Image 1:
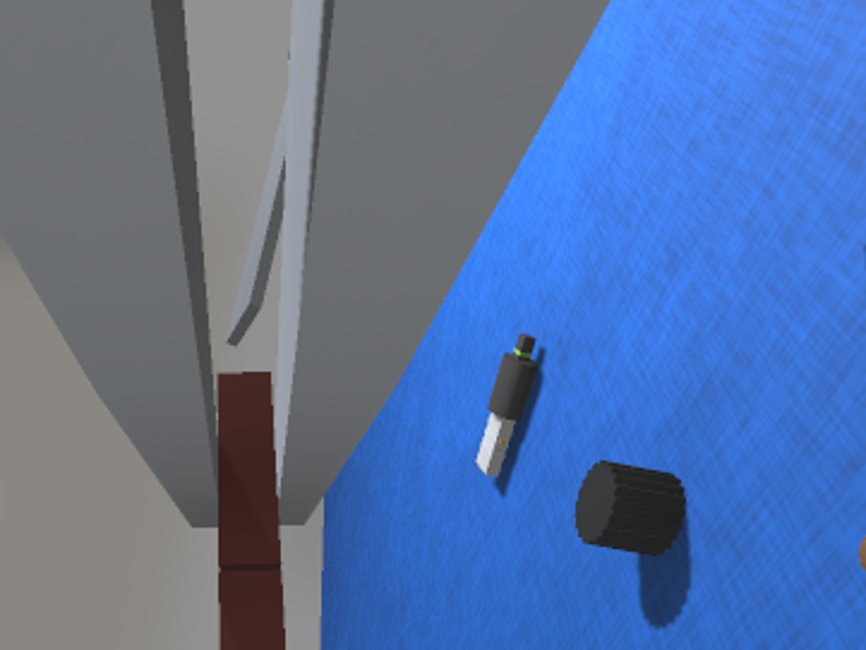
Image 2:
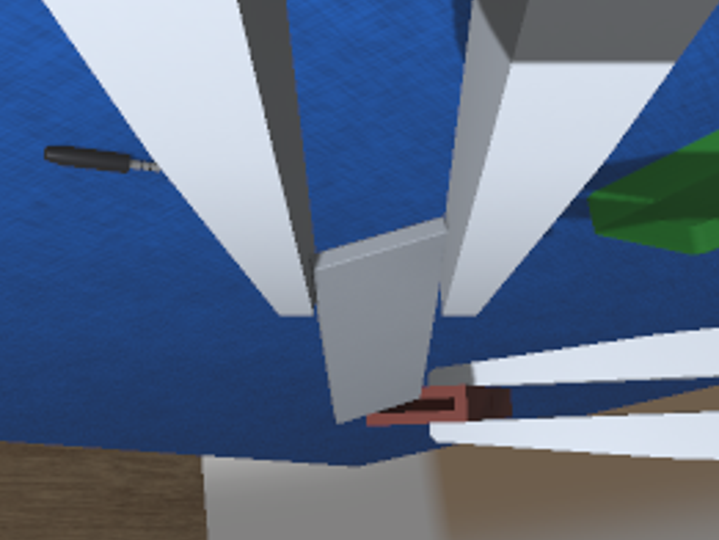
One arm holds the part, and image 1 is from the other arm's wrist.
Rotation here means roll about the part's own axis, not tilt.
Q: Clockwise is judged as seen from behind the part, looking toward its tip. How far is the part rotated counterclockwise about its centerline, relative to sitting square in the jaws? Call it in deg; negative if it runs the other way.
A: 18
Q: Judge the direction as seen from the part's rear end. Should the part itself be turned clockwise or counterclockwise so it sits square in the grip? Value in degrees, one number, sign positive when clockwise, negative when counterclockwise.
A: 18
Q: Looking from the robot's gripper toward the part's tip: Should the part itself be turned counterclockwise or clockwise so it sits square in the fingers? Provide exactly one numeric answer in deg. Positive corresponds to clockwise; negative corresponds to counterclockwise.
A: 18
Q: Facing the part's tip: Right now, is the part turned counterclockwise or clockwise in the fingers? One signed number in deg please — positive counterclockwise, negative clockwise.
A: -18
